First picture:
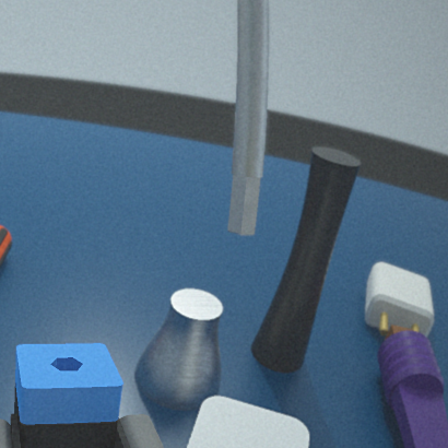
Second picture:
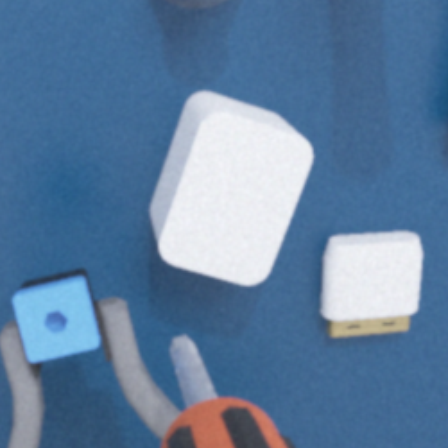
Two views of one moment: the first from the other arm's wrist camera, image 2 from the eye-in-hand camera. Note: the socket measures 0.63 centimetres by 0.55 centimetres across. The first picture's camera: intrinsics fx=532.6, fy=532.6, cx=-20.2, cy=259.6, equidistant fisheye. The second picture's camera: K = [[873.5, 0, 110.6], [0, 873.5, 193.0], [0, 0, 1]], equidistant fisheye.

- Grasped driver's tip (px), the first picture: [240, 232]
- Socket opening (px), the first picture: [67, 364]
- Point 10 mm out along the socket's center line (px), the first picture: [70, 316]
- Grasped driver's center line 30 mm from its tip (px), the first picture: [252, 57]
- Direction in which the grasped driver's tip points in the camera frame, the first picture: [0.00, 0.96, 0.29]
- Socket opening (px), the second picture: [55, 322]
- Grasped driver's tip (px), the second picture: [181, 346]
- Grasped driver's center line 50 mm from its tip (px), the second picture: [206, 415]
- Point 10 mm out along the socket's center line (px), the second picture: [53, 330]
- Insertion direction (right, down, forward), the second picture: [0.00, -0.06, 1.00]
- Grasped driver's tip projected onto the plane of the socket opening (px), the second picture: [172, 321]
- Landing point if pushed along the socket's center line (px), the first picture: [217, 375]
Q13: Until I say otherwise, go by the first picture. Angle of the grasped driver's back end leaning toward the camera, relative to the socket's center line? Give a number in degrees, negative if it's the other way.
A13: 0
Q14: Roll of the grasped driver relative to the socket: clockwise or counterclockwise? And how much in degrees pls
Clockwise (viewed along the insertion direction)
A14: Counterclockwise, 1 degree
